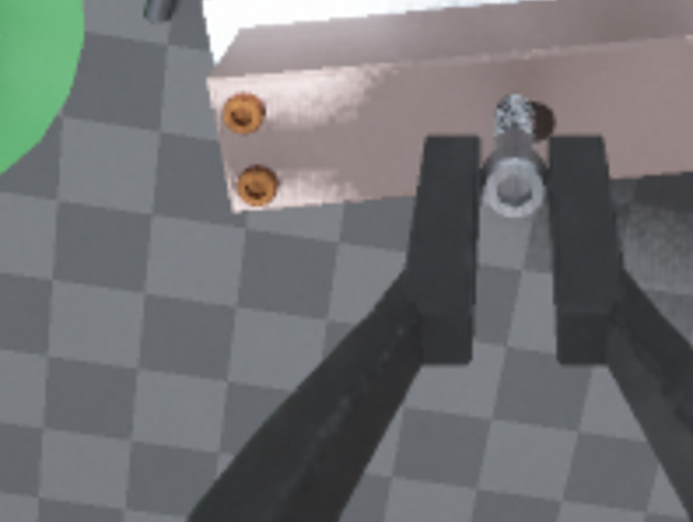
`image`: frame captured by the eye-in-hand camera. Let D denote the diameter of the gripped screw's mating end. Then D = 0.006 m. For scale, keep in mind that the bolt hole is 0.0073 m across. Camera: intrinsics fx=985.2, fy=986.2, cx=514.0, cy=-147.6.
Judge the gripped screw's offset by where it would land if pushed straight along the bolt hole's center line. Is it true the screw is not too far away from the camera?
Yes

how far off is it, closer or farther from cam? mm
closer, 2 mm

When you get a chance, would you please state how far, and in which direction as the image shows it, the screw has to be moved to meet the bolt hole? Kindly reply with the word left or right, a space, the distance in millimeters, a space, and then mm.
right 3 mm

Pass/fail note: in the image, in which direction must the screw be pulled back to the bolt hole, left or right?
Right
